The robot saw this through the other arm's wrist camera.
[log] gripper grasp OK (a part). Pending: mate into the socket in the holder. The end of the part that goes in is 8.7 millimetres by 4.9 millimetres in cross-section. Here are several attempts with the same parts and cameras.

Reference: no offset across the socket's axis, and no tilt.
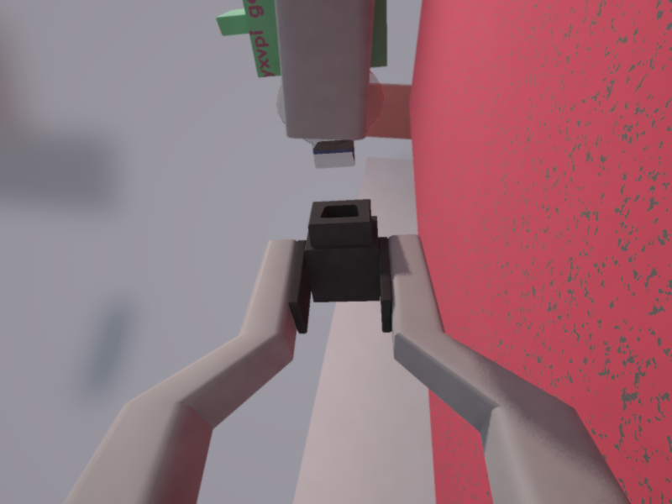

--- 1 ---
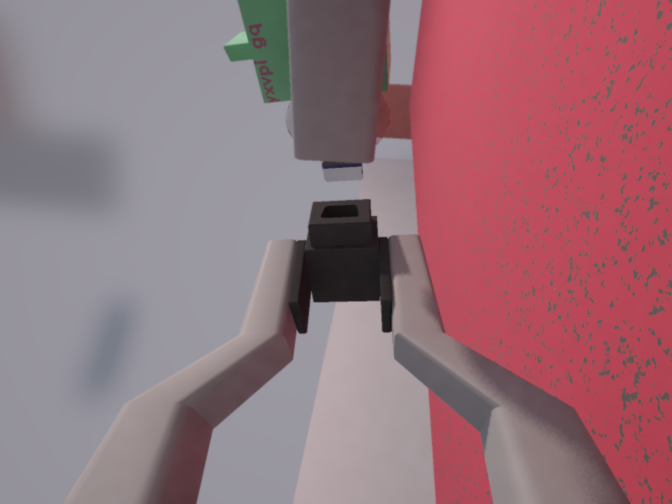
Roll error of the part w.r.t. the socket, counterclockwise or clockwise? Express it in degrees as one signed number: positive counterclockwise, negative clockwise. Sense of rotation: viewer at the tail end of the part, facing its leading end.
-5
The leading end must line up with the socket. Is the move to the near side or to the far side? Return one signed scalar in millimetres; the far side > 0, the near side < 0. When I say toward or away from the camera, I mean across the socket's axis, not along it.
0.1
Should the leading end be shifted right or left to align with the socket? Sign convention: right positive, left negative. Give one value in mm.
-1.8
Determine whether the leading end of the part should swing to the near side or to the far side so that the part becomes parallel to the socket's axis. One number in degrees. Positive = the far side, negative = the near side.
-3
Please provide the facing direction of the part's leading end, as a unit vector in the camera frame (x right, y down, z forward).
[0.14, 0.75, 0.65]

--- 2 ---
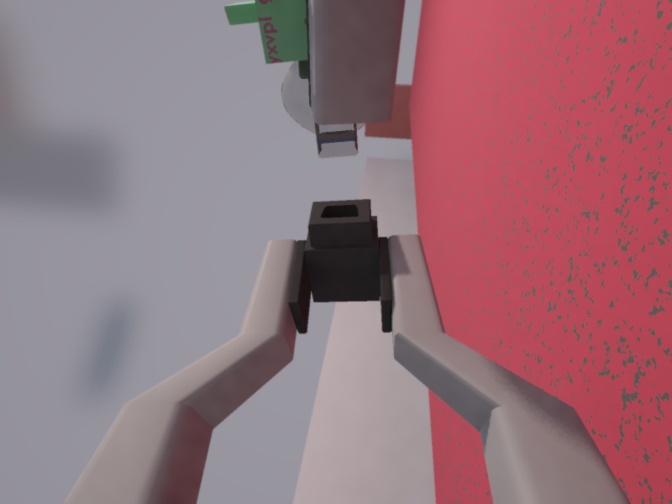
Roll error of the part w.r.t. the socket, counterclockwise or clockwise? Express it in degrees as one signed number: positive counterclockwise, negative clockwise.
3
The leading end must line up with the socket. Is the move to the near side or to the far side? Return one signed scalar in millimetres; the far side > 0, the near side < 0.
-2.7
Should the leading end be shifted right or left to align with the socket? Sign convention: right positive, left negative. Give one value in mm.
-0.8
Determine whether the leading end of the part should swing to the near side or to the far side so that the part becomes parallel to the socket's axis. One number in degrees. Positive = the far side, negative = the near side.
2
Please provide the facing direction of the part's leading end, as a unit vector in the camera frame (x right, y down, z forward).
[0.09, 0.81, 0.58]

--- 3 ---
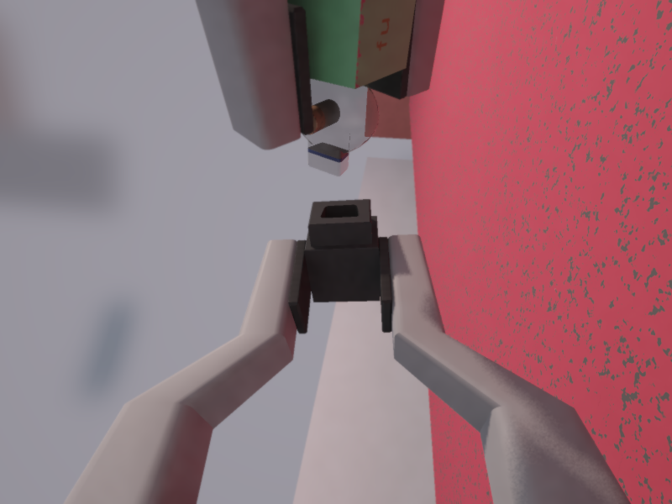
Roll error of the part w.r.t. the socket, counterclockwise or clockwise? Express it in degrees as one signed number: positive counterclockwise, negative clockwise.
-32
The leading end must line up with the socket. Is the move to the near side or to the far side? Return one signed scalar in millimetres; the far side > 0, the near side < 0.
-0.6
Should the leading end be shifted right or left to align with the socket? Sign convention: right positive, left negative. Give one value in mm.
1.5
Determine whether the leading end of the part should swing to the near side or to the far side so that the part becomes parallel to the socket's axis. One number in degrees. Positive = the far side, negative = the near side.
-1
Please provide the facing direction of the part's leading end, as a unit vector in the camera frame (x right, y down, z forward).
[-0.03, 0.78, 0.63]

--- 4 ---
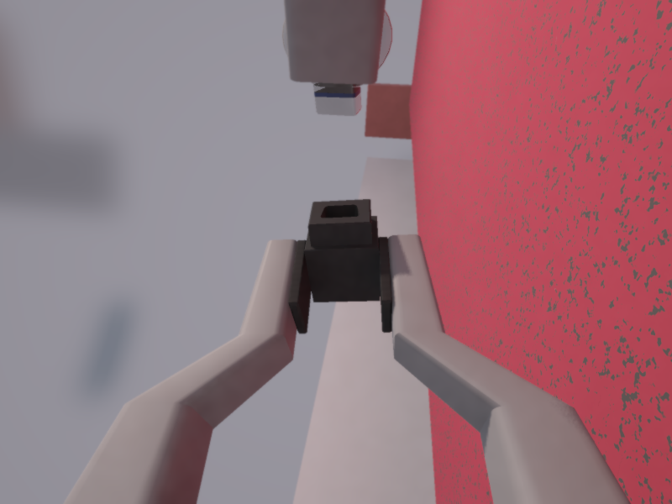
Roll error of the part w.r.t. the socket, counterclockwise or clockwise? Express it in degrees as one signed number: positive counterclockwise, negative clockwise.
-24
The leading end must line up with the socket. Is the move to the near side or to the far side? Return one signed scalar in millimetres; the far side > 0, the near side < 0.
1.2
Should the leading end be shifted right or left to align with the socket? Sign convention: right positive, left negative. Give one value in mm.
-2.0
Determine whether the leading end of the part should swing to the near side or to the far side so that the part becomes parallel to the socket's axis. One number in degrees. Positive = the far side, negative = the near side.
3
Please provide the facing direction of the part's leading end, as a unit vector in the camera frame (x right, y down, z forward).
[0.09, 0.81, 0.57]
